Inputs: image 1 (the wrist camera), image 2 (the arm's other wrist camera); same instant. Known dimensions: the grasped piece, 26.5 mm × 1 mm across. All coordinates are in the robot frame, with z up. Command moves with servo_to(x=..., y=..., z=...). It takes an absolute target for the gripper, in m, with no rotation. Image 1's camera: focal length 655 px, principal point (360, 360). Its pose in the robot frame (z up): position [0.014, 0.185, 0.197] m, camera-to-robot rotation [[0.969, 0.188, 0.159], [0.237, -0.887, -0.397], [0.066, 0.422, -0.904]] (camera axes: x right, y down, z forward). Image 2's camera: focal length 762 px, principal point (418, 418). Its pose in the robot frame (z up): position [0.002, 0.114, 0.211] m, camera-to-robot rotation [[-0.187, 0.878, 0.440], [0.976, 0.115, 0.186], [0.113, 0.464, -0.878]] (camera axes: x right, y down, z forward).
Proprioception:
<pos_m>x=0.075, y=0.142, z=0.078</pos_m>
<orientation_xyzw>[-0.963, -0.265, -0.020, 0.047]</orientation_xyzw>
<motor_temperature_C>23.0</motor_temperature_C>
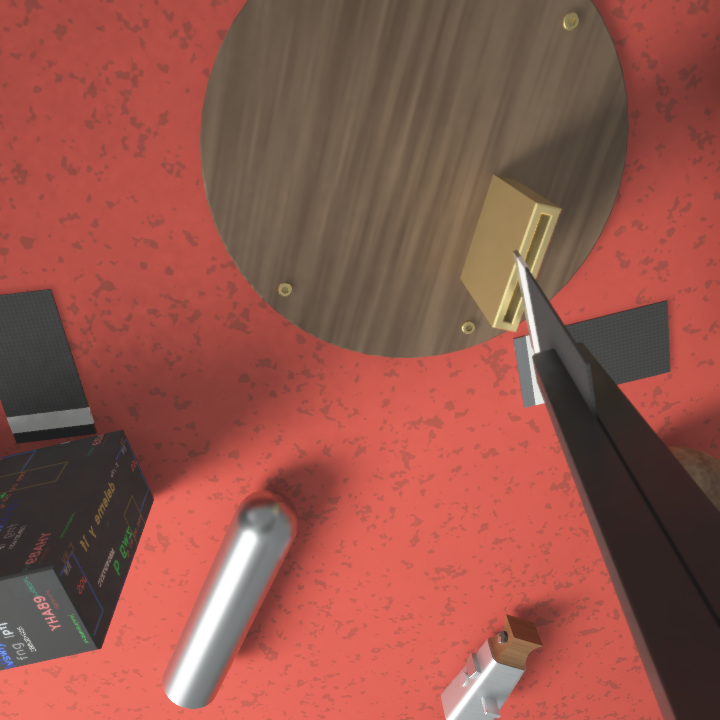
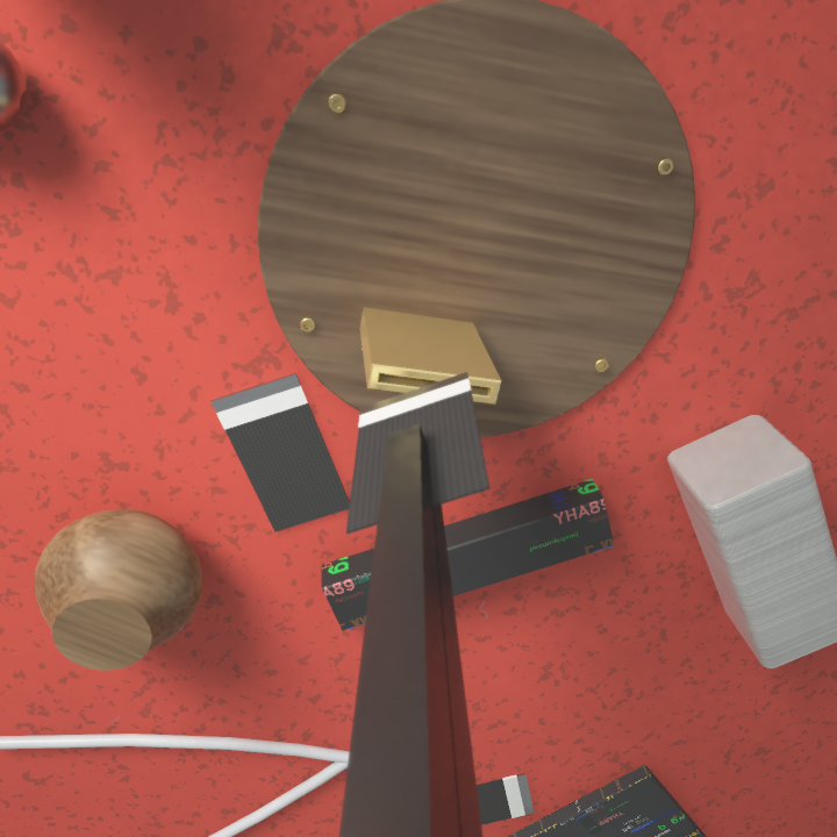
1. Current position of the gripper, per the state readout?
x=0.075, y=0.142, z=0.078
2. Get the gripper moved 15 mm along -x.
servo_to(x=0.060, y=0.142, z=0.078)
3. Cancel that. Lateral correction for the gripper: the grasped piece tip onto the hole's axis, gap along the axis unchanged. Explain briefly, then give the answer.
Now at x=0.075, y=0.142, z=0.078
Move by x=0.000, y=0.006, z=0.000
x: 0.075 + 0.000 = 0.075
y: 0.142 + 0.006 = 0.148
z: 0.078 + 0.000 = 0.078
Final answer: servo_to(x=0.075, y=0.148, z=0.078)
